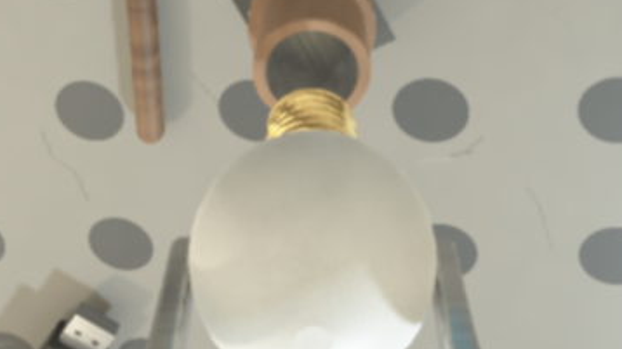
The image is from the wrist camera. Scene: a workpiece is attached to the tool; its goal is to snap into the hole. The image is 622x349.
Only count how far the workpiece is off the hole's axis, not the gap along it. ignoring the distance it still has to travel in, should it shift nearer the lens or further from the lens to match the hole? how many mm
nearer the lens, 5.7 mm

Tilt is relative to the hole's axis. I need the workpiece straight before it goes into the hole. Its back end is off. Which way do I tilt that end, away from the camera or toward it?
Away from the camera.

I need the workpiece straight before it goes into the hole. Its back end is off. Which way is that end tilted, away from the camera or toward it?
Toward the camera.
